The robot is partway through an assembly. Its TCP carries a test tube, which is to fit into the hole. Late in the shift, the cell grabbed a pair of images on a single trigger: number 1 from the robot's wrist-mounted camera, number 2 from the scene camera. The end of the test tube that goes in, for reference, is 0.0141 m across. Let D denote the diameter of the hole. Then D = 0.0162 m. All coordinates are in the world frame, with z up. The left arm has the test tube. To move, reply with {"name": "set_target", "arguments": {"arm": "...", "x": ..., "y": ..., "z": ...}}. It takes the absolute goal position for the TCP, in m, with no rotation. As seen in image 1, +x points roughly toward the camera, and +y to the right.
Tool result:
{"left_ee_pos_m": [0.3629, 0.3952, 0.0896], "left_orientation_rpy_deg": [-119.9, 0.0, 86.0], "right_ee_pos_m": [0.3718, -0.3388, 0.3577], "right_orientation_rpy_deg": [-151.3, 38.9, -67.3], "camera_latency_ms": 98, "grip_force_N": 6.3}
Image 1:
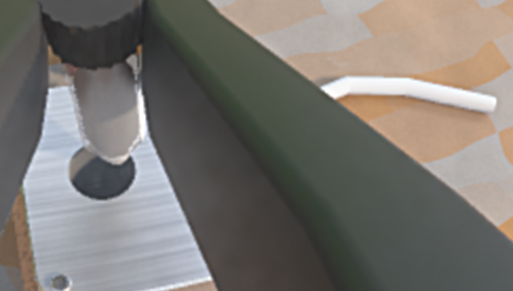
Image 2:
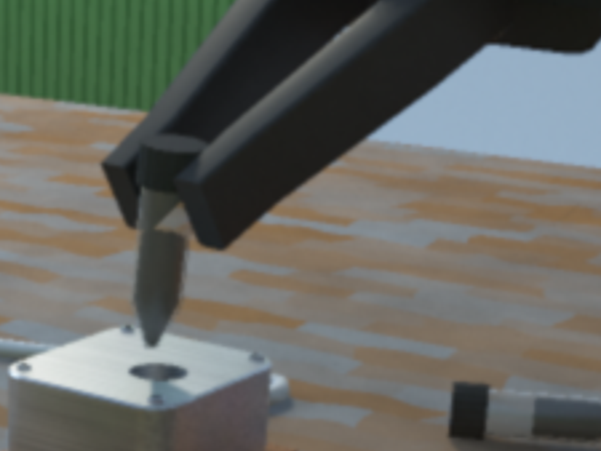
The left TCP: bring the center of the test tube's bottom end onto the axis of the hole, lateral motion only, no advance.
{"name": "set_target", "arguments": {"arm": "left", "x": 0.3624, "y": 0.3918, "z": 0.0896}}
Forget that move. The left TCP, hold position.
{"name": "set_target", "arguments": {"arm": "left", "x": 0.3629, "y": 0.3952, "z": 0.0896}}
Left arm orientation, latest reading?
[-119.9, 0.0, 86.0]
